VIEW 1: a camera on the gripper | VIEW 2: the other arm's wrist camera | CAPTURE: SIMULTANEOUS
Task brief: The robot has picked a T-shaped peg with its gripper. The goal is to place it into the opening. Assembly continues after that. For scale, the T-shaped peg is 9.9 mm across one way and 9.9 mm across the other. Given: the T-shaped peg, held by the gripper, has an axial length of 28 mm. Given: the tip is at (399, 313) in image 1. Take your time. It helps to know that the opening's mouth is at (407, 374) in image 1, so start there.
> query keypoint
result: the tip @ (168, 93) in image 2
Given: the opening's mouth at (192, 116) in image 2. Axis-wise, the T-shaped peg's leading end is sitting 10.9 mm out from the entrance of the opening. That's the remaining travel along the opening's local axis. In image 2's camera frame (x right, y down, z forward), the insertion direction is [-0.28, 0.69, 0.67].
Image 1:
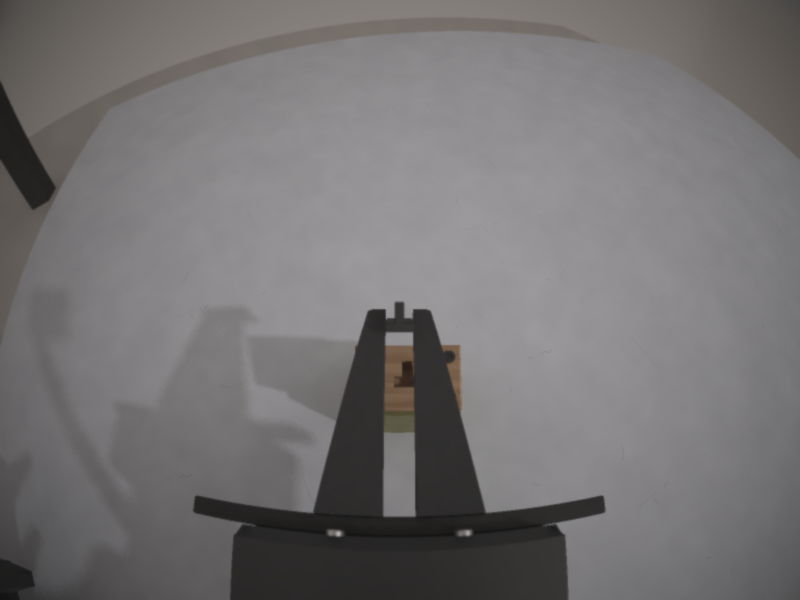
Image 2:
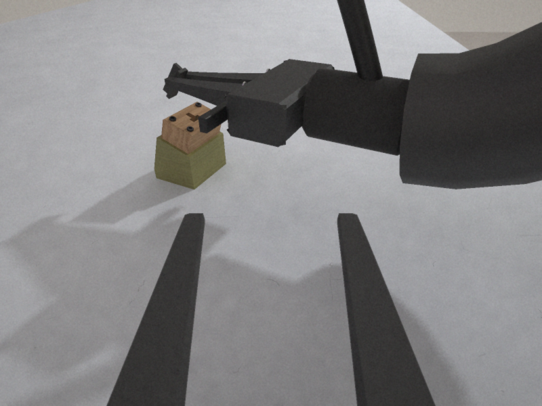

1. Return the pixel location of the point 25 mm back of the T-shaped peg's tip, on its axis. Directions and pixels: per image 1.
(399, 317)

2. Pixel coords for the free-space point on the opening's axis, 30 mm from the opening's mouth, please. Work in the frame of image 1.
(409, 366)

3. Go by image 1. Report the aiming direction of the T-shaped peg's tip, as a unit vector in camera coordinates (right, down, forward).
[0.00, -0.01, 1.00]

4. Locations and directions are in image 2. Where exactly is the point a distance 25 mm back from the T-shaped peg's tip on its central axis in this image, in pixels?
(178, 70)

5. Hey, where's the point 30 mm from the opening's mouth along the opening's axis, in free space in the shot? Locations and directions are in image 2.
(197, 84)

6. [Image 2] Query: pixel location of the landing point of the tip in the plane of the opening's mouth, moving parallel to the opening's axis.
(167, 104)

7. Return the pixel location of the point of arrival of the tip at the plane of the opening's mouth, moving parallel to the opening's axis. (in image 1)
(399, 319)

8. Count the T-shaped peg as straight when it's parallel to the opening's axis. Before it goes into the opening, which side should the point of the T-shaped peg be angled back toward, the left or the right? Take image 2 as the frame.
It should be angled back toward the right.

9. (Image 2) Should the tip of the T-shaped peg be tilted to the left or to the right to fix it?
The tip should be tilted to the right.

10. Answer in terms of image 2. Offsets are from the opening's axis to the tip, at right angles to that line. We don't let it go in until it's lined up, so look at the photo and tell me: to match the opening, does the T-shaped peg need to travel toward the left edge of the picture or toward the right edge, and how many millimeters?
Toward the right edge, 22 mm

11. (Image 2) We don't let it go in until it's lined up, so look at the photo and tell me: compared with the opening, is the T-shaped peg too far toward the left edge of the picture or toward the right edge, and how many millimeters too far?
Toward the left edge, 22 mm

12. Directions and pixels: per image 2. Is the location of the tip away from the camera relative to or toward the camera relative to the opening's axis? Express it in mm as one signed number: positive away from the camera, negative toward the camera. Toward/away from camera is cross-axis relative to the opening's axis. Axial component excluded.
11

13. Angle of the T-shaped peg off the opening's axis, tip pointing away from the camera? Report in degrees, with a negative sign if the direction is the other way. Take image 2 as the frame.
10

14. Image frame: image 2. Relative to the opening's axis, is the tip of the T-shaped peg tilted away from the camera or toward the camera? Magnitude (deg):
Away, 10°

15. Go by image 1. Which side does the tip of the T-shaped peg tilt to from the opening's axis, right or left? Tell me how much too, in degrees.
0°

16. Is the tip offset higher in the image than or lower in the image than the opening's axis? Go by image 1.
Higher

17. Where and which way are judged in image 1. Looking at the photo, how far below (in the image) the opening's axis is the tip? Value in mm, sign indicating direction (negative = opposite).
-24
